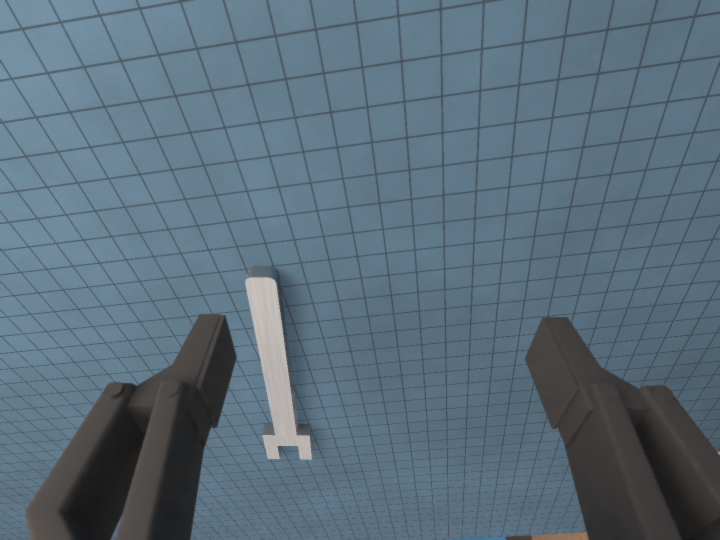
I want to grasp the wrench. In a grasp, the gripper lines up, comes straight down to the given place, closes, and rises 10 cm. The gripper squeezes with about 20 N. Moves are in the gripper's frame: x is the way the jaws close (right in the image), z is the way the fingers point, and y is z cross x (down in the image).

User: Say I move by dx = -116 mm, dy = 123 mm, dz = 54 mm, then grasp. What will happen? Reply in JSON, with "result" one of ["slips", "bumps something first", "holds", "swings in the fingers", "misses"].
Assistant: {"result": "bumps something first"}
